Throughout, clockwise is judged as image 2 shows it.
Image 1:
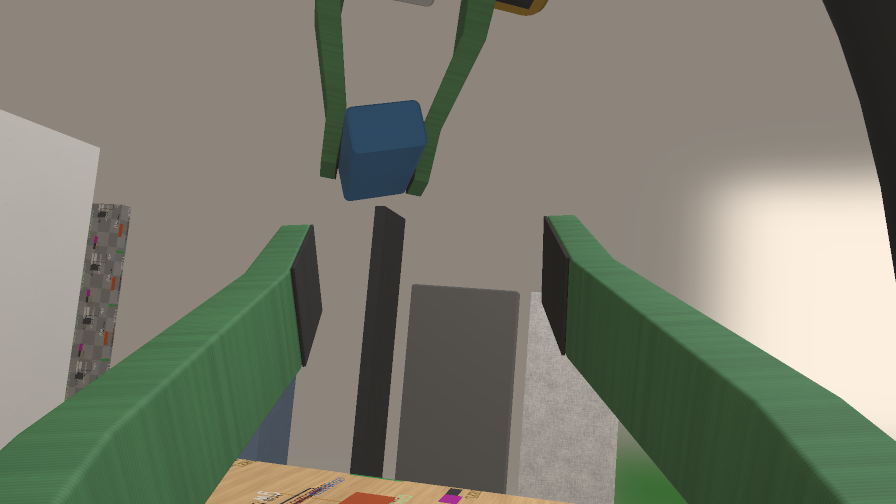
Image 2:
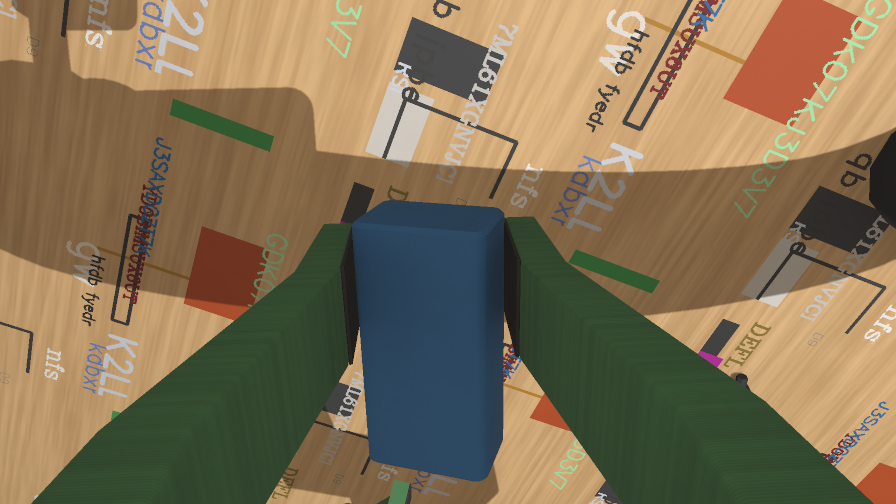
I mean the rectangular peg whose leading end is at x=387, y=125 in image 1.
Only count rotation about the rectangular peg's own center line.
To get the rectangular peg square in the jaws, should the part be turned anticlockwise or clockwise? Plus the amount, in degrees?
Anticlockwise, 20°
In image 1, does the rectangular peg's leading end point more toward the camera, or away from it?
Toward
